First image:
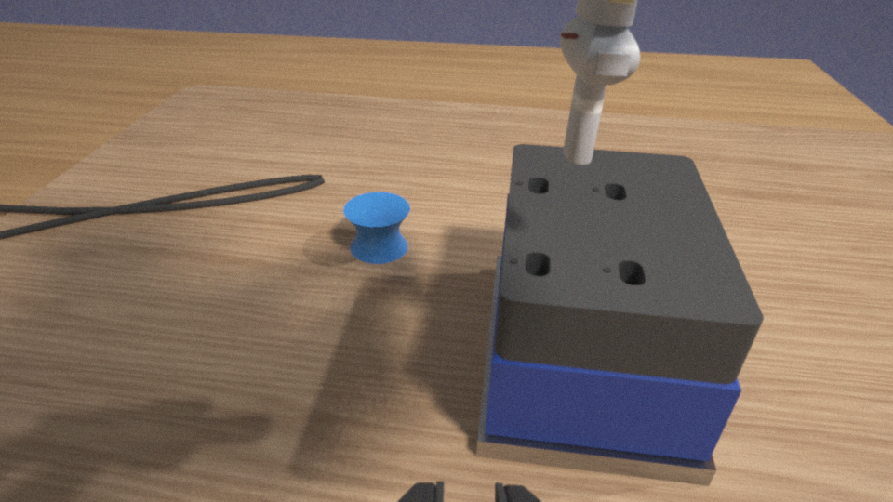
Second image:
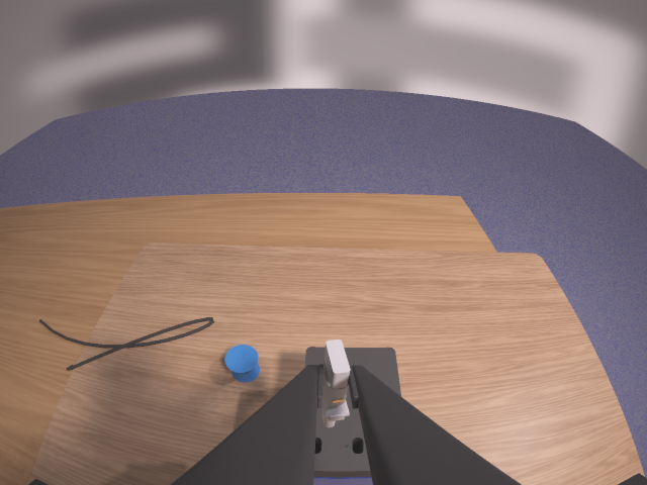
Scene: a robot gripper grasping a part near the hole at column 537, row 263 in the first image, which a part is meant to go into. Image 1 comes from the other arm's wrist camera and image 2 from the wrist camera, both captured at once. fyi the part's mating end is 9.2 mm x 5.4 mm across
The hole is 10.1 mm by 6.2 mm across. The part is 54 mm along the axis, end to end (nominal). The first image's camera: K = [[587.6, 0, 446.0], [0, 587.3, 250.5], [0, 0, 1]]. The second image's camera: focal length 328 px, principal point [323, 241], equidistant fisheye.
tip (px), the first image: [576, 157]
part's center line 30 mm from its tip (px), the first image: [602, 20]
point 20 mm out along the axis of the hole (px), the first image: [547, 195]
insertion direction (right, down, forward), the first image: [-0.02, 0.81, 0.59]
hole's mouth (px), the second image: [316, 445]
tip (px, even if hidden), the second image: [328, 419]
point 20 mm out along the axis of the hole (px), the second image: [315, 434]
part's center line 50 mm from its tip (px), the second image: [336, 362]
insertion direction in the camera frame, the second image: [-0.02, 0.79, 0.61]
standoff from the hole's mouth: 27.4 mm
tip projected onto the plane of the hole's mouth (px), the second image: [326, 436]
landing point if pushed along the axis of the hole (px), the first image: [560, 252]
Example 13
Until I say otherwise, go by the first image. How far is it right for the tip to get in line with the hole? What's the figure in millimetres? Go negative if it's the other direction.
-5.3
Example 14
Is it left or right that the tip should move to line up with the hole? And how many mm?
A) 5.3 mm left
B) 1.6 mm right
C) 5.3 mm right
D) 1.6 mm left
A
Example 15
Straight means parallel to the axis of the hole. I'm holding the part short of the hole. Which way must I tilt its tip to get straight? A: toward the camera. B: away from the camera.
B
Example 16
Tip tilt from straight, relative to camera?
5° toward the camera.
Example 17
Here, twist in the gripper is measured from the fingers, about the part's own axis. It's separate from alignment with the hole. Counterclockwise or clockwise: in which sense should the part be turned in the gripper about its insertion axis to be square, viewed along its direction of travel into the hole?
Clockwise
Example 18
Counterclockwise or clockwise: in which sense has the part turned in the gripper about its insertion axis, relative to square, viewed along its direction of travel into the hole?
Counterclockwise
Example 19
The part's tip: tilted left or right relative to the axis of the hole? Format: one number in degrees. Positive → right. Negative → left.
-1
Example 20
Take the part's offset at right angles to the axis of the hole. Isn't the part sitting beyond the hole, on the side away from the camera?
Yes
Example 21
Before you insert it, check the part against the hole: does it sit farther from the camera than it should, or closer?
Farther
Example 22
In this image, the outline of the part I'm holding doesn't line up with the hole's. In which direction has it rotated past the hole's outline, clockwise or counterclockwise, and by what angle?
Counterclockwise, 12°.
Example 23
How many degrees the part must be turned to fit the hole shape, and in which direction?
12° clockwise
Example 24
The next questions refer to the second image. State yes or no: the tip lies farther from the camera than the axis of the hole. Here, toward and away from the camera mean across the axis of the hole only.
yes
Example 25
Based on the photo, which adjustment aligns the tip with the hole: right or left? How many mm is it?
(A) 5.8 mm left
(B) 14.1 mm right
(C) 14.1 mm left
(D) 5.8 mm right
A
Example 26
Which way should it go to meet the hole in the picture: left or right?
Left
